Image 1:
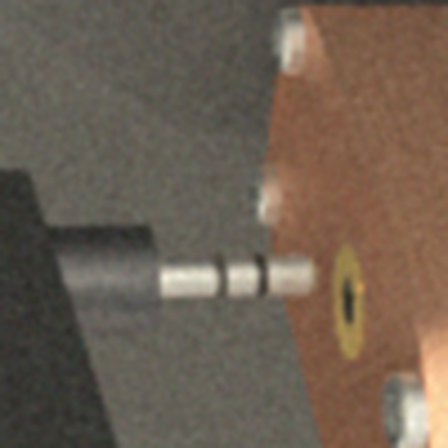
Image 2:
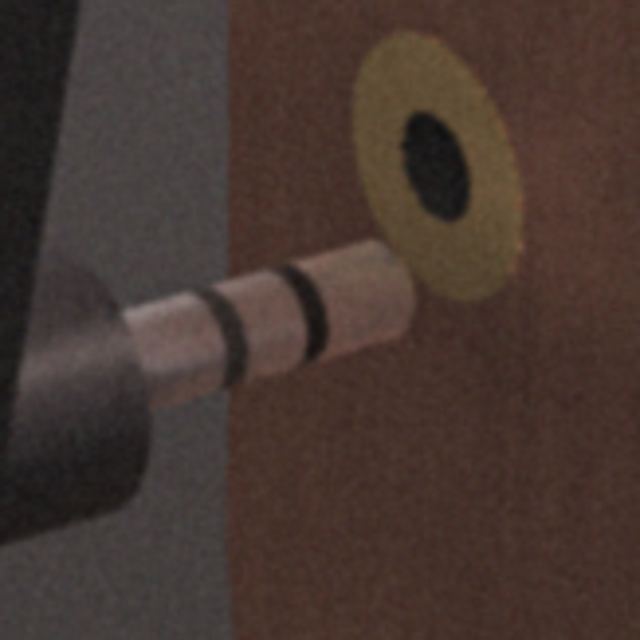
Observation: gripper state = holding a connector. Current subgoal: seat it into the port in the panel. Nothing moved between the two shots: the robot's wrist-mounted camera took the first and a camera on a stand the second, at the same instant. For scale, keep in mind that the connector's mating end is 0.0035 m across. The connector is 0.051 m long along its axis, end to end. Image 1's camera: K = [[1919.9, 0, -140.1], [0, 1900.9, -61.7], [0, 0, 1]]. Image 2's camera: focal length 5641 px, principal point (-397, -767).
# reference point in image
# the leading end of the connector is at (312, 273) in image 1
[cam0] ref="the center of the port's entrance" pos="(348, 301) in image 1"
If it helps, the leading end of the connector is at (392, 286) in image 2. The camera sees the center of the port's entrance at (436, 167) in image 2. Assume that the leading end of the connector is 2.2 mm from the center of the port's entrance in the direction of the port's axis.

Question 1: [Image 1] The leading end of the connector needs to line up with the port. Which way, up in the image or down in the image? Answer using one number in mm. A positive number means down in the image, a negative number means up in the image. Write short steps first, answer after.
Tip at (312, 273), port at (348, 301)
Gap along the axis ≈ 2.2 mm
Pushed straight in, it lands at (338, 273)
Its miss has a component of 28.1 px up in the image
Scale that way ≈ 11.79 px/mm
Offset = 28.1 / 11.79 = 2.4 mm
=> 2.4
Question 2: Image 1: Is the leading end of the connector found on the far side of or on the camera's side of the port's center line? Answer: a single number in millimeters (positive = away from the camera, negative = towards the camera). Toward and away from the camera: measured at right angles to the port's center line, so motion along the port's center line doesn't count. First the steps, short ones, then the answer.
Image 1: tip at (312, 273), port at (348, 301)
Image 2: tip at (392, 286), port at (436, 167)
Let g be the gap along the axis, d the offset away from image 1's camera, and s the offset downward in image 1
s ≈ -2.4 mm
In image 1 it looks 2.9 mm out along the axis: 0.97 g + 0.24 d = 2.9
In image 2 it looks 3.5 mm across the axis (down is positive): 0.98 d - 0.18 s = 3.5
Solving: g = 2.2 mm, d = 3.1 mm
=> 3.1
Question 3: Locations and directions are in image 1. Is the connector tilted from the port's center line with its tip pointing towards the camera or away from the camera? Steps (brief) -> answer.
If it were straight, the connector would be seen about 77° from end-on
It's seen about 76° from end-on
Its tail end leans 77 - 76 = 1° towards the camera, so its tip points away from the camera
=> away
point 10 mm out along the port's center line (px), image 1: (230, 301)
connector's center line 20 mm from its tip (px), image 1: (81, 280)
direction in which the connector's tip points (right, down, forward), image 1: [1.00, -0.02, 0.03]
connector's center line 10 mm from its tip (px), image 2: (166, 352)
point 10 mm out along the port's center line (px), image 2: (210, 239)
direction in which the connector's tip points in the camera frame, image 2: [0.86, -0.14, 0.48]
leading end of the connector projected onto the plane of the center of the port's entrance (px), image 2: (442, 270)
